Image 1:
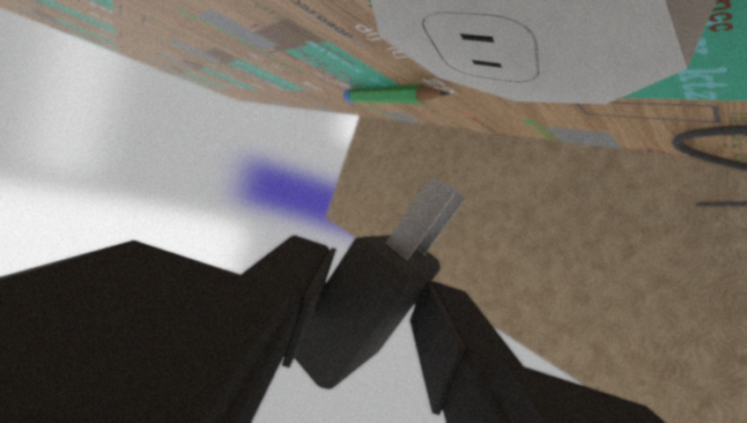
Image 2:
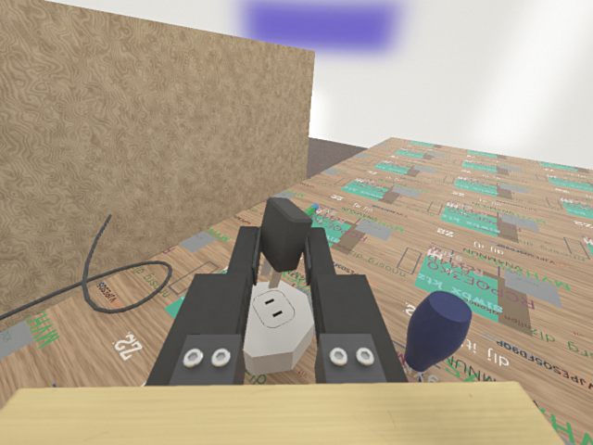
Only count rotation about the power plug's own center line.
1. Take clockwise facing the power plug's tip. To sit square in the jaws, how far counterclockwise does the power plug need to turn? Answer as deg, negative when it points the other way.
29
